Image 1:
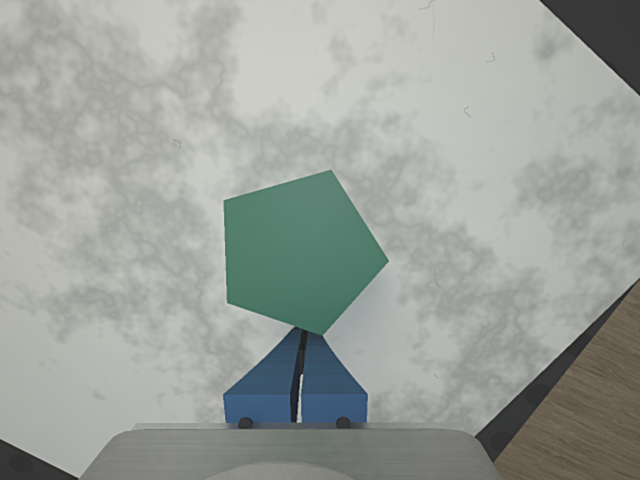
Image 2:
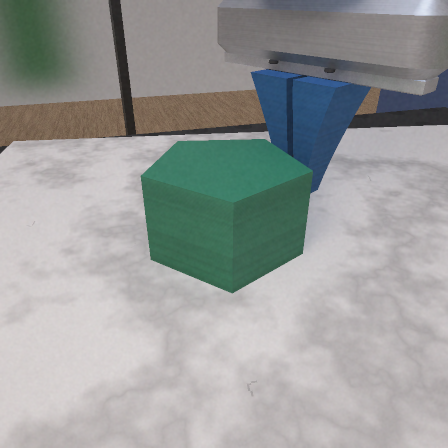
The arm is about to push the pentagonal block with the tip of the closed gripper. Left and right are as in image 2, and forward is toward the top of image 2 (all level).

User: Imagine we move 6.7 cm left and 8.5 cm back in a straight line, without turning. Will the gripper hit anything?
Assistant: Yes
